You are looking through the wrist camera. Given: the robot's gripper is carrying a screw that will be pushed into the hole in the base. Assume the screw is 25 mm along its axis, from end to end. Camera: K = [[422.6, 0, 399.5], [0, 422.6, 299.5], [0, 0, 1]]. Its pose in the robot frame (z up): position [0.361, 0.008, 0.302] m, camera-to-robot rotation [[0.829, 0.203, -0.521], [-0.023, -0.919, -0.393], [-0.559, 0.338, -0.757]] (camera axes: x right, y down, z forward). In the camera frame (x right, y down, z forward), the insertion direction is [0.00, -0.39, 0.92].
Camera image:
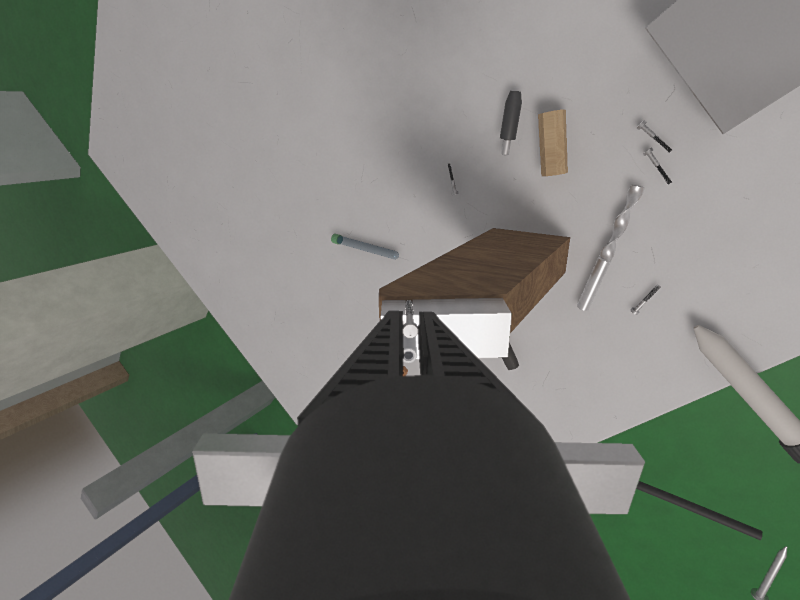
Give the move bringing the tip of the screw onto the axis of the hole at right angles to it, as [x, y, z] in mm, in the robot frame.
[-0.4, -25.8, 0.3]

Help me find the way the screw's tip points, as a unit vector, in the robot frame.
[-0.56, -0.01, -0.83]

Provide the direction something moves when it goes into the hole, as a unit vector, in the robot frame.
[-0.56, 0.00, -0.83]

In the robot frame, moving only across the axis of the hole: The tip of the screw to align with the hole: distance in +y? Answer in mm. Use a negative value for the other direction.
-25.8

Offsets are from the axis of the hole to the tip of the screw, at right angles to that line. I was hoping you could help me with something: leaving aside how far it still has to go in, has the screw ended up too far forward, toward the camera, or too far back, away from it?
forward

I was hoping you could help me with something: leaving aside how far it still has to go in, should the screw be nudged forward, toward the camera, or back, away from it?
back

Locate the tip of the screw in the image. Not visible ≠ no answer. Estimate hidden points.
(409, 303)

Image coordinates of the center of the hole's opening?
(408, 356)

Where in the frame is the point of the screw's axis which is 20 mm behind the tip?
(410, 325)

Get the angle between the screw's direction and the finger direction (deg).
0.3°

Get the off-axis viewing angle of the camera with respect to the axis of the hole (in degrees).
30.7°

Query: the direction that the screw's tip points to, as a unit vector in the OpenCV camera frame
[0.00, -0.39, 0.92]

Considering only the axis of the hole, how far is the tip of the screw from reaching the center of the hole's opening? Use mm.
2.1 mm

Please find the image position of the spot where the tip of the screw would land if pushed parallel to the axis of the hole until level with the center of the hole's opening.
(408, 301)
